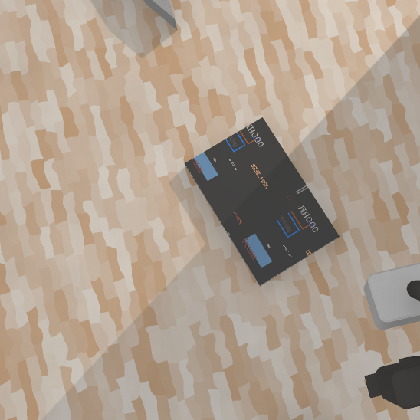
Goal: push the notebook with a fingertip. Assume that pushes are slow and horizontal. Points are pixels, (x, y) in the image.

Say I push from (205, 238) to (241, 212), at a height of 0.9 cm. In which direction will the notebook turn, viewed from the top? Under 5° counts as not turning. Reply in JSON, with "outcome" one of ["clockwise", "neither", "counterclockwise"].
{"outcome": "neither"}
